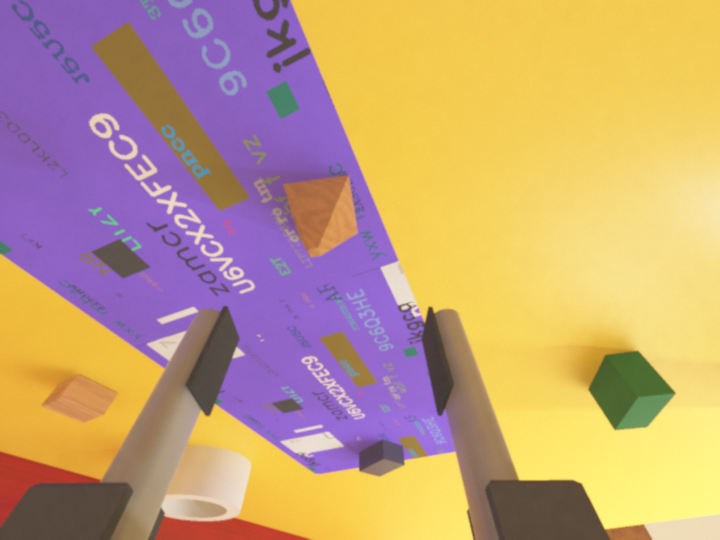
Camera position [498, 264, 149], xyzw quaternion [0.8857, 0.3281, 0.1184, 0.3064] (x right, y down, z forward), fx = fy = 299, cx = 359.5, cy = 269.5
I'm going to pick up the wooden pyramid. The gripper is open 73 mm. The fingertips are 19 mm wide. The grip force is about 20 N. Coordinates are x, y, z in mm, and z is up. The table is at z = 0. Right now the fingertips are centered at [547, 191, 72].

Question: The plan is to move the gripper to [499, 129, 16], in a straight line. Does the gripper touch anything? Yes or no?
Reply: No

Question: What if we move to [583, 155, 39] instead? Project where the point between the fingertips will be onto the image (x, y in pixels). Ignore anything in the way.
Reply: [346, 339]

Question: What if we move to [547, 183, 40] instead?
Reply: [324, 280]

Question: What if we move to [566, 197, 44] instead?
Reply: [373, 288]

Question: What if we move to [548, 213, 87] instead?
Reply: [372, 323]

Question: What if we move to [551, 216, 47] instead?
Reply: [378, 248]

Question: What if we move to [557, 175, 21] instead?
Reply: [333, 275]

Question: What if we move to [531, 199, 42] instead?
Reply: [316, 242]

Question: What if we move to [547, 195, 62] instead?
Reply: [338, 297]
